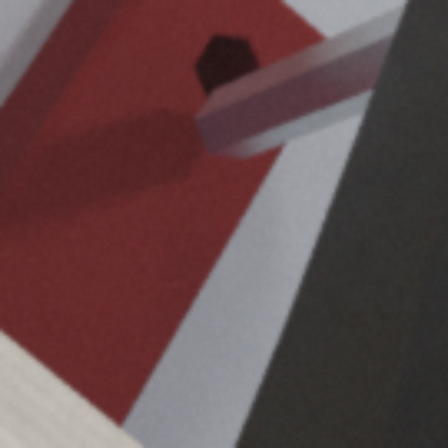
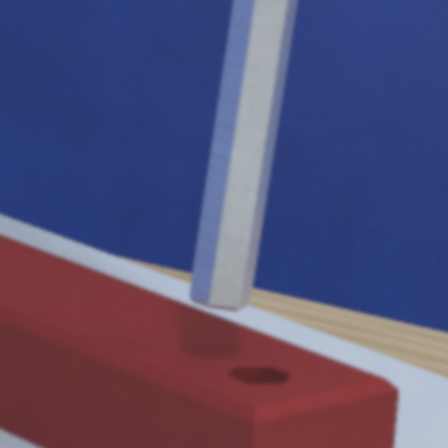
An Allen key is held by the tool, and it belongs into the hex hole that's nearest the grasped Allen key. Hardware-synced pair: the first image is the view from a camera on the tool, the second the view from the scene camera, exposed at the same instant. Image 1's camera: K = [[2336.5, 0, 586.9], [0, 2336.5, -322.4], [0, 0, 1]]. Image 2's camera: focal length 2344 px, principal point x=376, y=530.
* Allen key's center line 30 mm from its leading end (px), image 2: x=259, y=43
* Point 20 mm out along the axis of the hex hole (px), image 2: x=269, y=202
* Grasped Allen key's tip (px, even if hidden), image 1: x=226, y=125
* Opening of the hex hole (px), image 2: x=258, y=373

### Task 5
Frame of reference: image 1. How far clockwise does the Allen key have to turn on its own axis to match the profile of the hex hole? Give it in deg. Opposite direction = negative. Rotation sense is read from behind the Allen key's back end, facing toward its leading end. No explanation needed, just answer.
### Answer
-2

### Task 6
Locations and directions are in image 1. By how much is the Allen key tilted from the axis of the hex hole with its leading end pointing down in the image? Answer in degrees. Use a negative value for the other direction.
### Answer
+5

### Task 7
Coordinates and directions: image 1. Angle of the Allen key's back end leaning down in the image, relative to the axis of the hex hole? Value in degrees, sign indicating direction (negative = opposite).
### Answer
-5

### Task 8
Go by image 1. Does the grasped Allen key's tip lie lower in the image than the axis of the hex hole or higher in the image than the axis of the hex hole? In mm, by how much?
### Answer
Lower, 5 mm

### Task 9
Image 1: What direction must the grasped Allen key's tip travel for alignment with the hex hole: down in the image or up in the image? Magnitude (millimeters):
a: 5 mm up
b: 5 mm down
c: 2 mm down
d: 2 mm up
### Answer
a
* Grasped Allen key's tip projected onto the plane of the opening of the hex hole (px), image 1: x=194, y=131
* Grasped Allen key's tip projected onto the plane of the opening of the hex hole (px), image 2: x=215, y=357
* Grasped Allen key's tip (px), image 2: x=218, y=304
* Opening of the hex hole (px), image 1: x=229, y=71
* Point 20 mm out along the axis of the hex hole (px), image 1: x=337, y=47

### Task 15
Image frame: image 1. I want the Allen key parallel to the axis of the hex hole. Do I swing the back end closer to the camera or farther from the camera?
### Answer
Farther

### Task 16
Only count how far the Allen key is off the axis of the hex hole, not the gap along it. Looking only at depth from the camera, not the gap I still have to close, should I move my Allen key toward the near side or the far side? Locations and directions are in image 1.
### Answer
Toward the far side.

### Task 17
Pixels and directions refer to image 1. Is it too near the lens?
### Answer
Yes
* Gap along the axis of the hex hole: 6 mm
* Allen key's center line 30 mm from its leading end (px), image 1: x=365, y=67
